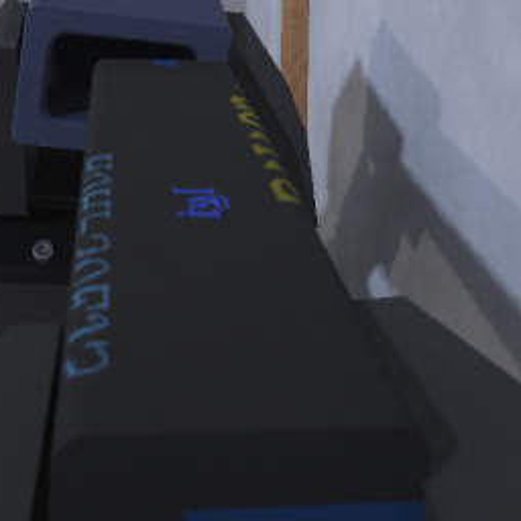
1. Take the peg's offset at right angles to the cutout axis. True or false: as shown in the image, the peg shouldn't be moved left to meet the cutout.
False

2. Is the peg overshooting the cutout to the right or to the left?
right

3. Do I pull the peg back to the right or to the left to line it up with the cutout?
left

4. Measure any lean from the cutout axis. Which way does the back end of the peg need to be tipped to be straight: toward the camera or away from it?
The back end needs to be tipped away from the camera.

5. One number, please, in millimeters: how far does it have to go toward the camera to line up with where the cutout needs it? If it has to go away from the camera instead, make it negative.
+3 mm

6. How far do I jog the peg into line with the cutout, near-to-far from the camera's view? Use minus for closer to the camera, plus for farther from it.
-3 mm

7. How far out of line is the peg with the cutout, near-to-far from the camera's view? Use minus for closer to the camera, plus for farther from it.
+3 mm

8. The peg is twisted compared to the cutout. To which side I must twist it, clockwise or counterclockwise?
Clockwise

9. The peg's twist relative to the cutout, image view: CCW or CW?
CCW

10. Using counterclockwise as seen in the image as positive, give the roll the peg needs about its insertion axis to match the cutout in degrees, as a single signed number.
-5

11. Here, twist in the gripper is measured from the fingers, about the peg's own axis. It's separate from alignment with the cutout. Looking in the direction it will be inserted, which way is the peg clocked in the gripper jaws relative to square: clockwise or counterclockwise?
Clockwise
